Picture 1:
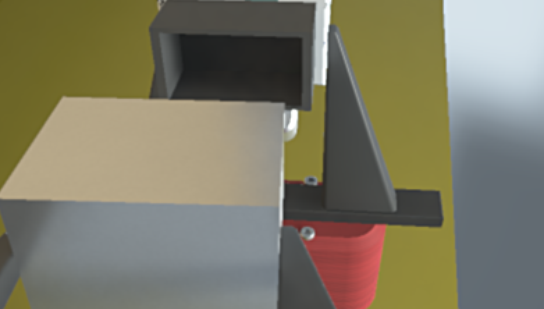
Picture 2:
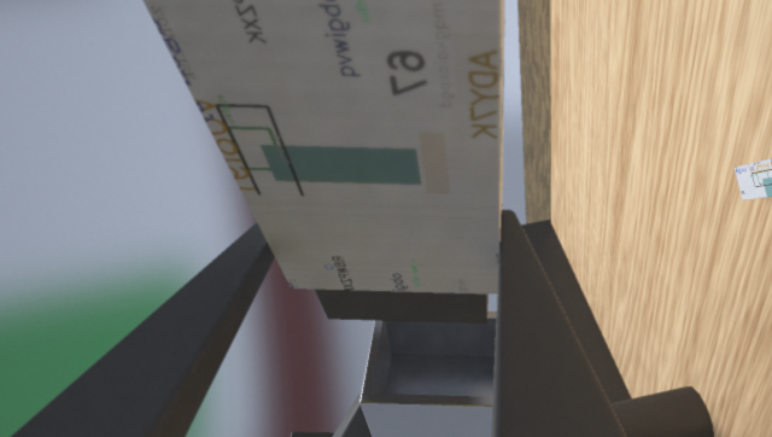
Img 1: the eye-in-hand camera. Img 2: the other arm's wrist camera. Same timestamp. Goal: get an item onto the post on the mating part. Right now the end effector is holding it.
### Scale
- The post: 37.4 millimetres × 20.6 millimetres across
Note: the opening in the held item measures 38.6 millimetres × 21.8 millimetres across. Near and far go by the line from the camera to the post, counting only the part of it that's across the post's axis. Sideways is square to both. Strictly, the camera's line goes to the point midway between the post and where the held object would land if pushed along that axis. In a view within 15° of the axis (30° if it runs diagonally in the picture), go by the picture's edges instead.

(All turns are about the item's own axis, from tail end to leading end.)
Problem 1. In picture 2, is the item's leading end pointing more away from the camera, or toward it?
toward
